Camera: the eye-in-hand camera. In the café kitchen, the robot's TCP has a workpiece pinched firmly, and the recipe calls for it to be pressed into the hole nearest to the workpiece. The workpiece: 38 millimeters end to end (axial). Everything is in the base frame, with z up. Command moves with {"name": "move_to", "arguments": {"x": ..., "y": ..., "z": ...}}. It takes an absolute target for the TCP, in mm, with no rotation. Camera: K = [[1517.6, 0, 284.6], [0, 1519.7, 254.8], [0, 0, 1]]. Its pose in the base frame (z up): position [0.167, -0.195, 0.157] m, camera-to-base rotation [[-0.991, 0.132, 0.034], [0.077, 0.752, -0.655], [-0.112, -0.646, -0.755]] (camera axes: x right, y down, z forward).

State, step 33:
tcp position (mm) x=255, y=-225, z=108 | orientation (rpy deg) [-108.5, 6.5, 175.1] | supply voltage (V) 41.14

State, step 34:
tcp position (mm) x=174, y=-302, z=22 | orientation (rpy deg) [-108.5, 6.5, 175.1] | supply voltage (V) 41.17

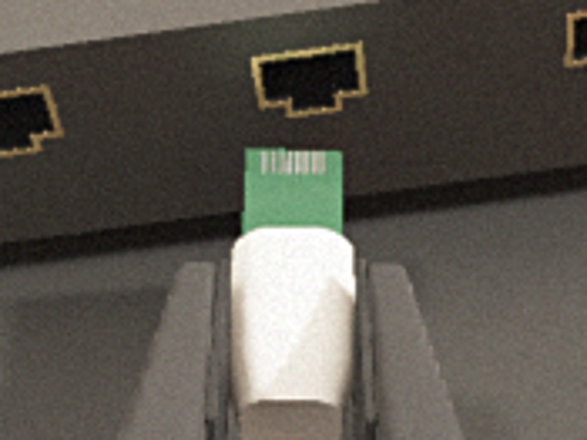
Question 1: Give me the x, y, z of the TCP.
x=174, y=-302, z=22

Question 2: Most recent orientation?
[-108.5, 6.5, 175.1]

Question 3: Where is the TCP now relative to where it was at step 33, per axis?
x=-81, y=-77, z=-86
